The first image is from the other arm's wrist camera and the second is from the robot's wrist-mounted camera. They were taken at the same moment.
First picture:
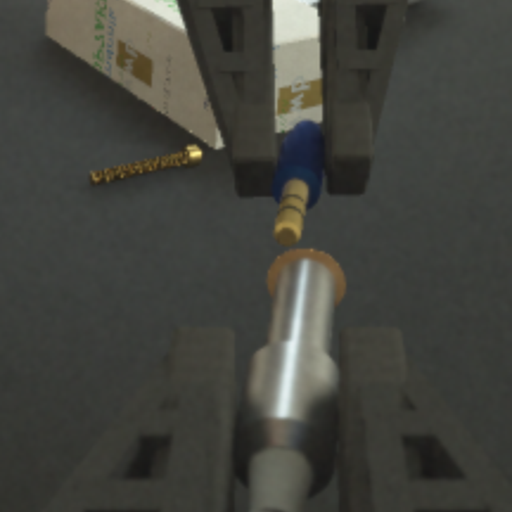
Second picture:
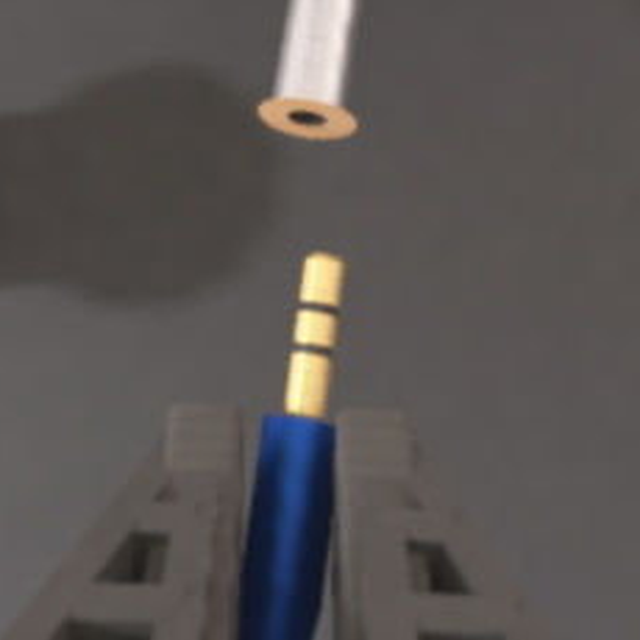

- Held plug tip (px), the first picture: (286, 236)
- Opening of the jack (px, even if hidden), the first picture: (306, 283)
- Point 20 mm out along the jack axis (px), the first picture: (318, 192)
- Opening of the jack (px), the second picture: (307, 118)
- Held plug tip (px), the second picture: (326, 256)
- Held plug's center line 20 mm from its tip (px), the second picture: (293, 498)
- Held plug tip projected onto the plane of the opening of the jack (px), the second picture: (343, 131)
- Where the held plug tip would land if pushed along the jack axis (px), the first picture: (276, 294)
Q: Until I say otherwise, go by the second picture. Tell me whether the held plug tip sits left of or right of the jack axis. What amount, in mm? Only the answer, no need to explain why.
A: 4 mm right
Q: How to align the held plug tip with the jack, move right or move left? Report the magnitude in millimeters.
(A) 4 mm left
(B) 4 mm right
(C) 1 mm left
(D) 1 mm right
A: A
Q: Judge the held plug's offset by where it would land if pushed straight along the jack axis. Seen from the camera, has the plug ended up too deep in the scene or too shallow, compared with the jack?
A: Too deep
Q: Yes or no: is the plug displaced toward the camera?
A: No
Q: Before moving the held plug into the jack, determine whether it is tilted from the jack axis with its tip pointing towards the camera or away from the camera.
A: Towards
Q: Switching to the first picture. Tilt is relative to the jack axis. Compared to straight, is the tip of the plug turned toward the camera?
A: Yes
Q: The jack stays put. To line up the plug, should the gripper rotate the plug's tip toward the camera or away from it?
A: Rotate the tip 6° away from the camera.
